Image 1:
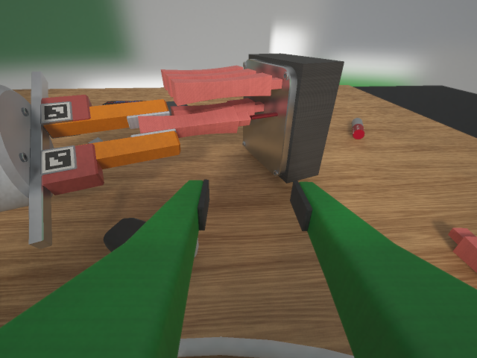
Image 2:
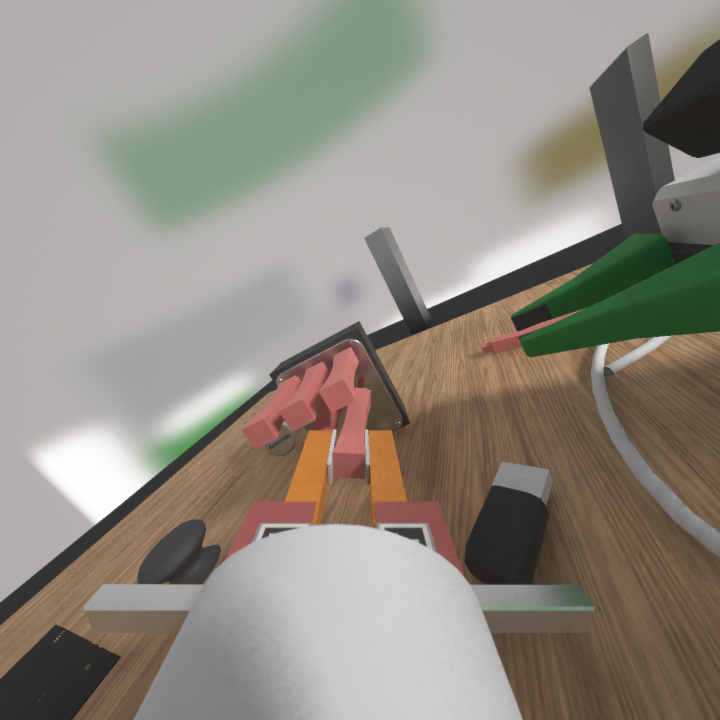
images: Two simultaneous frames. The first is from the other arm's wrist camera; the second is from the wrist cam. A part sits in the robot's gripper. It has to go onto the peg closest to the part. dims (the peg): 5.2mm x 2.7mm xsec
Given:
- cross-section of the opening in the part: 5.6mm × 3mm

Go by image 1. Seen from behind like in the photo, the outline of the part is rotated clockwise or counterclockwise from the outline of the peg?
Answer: clockwise

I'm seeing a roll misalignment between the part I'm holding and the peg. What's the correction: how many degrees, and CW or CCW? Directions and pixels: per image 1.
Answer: 28° CCW

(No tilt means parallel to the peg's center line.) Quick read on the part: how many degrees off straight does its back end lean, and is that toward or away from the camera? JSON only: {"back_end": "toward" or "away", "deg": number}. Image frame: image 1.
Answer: {"back_end": "away", "deg": 3}

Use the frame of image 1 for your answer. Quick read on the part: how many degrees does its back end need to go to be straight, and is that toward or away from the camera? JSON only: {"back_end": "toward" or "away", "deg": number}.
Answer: {"back_end": "toward", "deg": 3}

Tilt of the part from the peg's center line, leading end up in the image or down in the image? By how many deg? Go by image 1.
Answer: down, 1°
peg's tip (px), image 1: (250,117)
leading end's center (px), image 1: (248,118)
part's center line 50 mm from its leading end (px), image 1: (185,125)
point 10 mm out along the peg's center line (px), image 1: (239,119)
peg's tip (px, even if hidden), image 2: (360,390)
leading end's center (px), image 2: (360,391)
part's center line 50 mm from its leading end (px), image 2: (354,428)
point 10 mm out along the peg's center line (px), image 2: (360,396)
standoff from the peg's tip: 0.002 m
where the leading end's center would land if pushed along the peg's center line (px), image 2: (360,390)
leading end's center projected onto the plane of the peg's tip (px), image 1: (250,117)
